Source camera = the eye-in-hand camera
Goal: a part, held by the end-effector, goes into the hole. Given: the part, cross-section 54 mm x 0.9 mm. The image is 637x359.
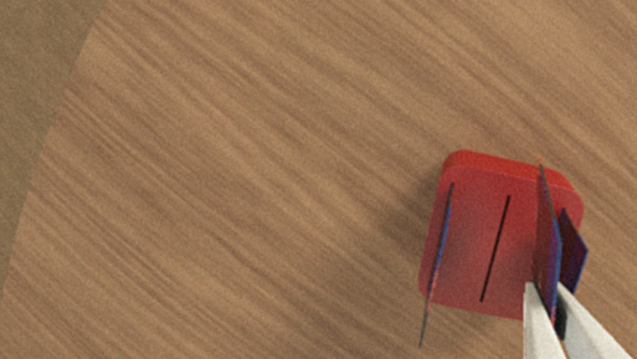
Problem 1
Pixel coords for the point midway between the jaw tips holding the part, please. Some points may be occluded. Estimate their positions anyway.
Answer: [541, 291]

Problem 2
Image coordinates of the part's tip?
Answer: [535, 220]

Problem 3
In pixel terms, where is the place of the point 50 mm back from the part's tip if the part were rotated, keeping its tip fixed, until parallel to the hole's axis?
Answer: [554, 269]

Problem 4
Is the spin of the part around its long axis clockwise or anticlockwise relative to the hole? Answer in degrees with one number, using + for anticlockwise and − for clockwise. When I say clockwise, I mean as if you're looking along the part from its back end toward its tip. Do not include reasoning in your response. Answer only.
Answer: 12

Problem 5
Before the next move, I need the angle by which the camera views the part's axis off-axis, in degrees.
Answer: 21°

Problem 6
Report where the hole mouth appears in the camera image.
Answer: [494, 250]

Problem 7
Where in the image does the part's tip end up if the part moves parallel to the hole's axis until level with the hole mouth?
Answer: [530, 206]

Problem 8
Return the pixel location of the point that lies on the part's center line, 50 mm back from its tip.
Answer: [543, 275]

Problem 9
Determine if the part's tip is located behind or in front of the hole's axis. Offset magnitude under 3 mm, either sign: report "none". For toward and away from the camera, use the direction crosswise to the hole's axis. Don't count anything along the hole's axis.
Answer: in front

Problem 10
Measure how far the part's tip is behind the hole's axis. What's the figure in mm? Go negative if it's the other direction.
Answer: -17.0

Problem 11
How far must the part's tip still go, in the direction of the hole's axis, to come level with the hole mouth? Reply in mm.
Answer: 21.0 mm

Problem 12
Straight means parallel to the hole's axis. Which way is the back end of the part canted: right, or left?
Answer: It's canted left.

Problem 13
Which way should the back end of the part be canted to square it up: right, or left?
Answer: It should be canted right.

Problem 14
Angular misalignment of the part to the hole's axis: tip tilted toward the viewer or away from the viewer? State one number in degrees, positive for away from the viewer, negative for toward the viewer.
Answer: -1

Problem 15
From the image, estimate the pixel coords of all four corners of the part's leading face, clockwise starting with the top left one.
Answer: [538, 160], [540, 160], [533, 276], [530, 276]

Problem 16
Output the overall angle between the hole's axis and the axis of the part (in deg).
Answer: 5°
